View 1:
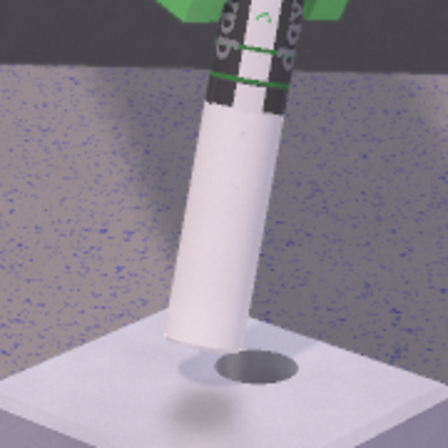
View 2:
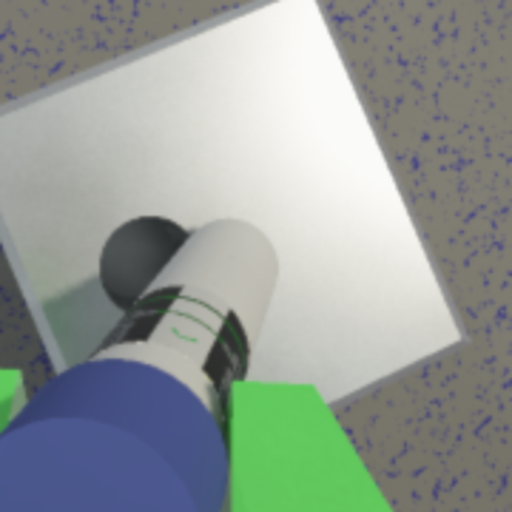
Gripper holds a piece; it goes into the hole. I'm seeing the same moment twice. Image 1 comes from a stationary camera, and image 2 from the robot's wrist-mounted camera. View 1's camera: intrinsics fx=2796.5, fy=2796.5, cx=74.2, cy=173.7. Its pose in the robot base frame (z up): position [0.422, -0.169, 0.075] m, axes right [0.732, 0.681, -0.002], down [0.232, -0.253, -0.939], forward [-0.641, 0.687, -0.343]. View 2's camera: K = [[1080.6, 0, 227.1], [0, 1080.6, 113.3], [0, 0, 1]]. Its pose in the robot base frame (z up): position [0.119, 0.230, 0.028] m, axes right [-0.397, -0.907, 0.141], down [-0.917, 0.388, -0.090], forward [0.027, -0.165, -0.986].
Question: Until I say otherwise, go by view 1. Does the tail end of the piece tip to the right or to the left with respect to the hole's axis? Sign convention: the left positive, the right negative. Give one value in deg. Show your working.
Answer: Tip at [202, 345]
50 mm back along its center line: [247, 90]
If it were straight, that would be at [205, 99]
The difference has a component of 41.4 px to the right
At about 5.29 px/mm, that's 41.4 / 5.29 = 7.8 mm
Its tail end leans asin(7.8 / 50) = 9° that way, so its tip points to the left
Final answer: -9

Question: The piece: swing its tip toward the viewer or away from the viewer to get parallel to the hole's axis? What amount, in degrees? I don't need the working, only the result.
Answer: away, 15 degrees

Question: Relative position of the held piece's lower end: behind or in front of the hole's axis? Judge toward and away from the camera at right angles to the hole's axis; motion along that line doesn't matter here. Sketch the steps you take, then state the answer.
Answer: Tip at [202, 345], hole at [256, 366]
Gap along the axis ≈ 6.8 mm
Pushed straight in, it lands at [201, 377]
Its miss has a component of 12.2 px toward the viewer
Scale that way ≈ 2.1 px/mm
Offset = 12.2 / 2.1 = 5.8 mm
Final answer: in front
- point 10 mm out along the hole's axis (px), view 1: [257, 319]
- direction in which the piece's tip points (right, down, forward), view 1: [-0.17, 0.98, 0.09]
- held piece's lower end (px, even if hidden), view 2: [230, 265]
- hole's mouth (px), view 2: [150, 266]
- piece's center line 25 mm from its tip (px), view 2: [208, 305]
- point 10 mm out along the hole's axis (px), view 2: [154, 270]
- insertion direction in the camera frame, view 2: [-0.14, 0.09, 0.99]
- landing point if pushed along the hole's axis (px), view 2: [224, 263]
